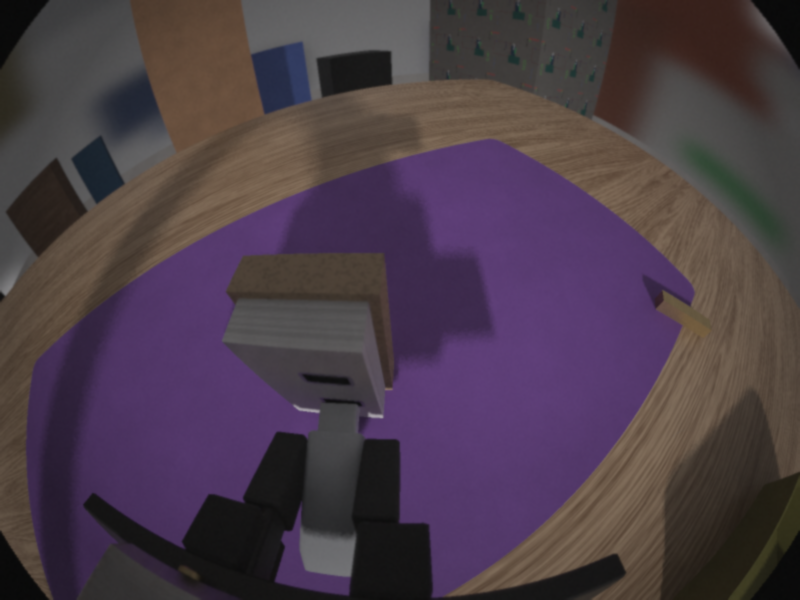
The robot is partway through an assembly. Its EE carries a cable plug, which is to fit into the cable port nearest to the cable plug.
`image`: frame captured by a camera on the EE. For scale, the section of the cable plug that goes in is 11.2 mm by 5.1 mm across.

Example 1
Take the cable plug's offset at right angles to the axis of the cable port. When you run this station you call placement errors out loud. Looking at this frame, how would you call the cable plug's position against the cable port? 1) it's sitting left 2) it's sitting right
1
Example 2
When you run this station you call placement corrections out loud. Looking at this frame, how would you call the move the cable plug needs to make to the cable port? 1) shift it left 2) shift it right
2
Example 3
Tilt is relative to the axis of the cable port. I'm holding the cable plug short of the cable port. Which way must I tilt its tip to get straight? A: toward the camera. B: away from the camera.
A
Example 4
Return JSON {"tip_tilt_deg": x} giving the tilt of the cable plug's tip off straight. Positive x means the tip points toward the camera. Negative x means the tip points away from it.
{"tip_tilt_deg": -3}
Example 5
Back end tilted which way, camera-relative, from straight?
Toward the camera.
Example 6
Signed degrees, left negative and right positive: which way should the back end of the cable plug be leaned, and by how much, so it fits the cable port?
-2°
